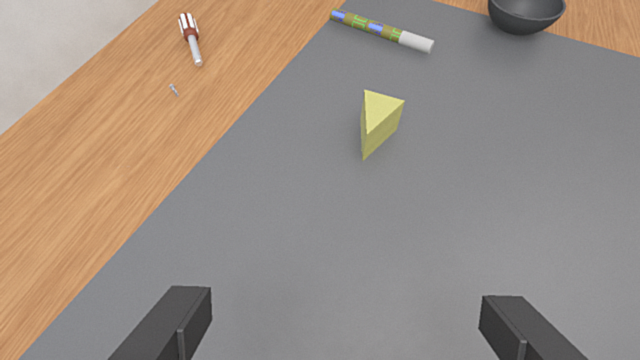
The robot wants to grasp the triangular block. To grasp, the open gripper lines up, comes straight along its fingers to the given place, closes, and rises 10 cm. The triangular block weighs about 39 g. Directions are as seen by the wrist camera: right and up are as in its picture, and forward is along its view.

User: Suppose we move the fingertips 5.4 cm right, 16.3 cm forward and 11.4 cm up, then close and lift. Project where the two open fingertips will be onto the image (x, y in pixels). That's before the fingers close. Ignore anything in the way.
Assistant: (331, 107) and (455, 110)

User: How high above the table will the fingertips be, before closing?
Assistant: 5.5 cm

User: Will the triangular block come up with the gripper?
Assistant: No.

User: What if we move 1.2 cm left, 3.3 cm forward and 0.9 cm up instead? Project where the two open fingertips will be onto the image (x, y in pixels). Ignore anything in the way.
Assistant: (208, 262) and (424, 269)

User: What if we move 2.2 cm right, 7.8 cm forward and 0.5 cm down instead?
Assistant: (285, 268) and (457, 273)
